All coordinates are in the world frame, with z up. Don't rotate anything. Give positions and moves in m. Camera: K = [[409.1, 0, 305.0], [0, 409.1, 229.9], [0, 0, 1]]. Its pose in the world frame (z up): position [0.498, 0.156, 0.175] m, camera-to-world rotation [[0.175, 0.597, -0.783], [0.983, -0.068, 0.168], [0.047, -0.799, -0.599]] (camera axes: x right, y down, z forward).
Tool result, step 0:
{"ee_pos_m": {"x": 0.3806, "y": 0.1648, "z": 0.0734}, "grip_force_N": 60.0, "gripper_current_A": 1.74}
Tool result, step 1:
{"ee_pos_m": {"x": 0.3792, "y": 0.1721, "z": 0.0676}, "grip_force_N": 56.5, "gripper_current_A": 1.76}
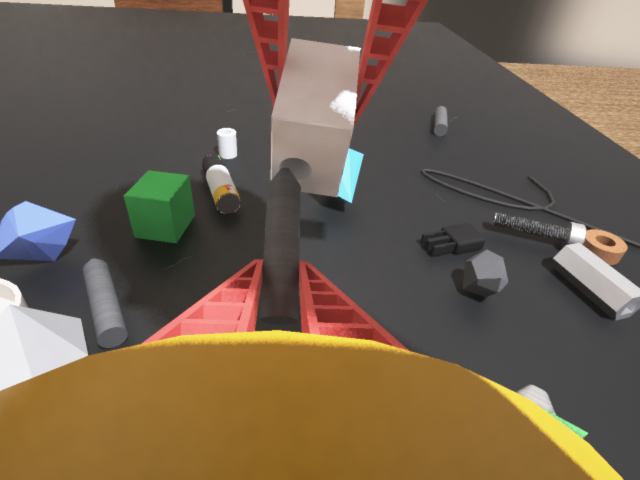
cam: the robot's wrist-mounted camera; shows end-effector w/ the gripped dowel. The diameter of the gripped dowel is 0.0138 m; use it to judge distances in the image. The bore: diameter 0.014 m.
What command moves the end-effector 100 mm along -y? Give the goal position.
{"x": 0.3792, "y": 0.0721, "z": 0.0676}
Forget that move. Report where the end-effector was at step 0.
{"x": 0.3806, "y": 0.1648, "z": 0.0734}
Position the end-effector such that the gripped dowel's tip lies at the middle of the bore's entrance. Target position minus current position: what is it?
{"x": 0.0003, "y": 0.0044, "z": 0.0002}
